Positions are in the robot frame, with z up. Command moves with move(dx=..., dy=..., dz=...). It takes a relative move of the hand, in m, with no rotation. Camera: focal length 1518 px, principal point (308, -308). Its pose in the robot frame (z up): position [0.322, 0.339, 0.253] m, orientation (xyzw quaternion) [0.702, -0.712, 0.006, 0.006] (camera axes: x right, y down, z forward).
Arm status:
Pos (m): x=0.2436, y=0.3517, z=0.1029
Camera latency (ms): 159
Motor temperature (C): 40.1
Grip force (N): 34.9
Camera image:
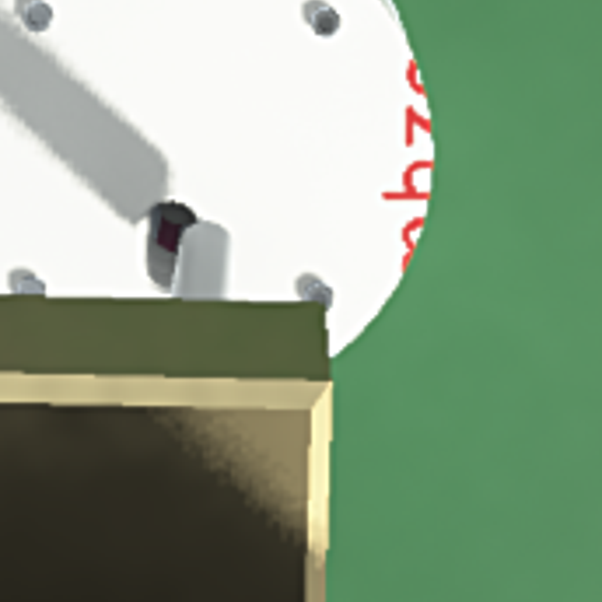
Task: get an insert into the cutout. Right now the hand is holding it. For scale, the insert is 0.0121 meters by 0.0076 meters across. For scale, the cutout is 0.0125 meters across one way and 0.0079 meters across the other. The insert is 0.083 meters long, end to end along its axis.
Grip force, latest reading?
34.9 N
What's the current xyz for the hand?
x=0.2436, y=0.3517, z=0.1029
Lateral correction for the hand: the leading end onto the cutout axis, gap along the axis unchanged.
move(dx=0.0002, dy=0.0054, dz=0.0000)
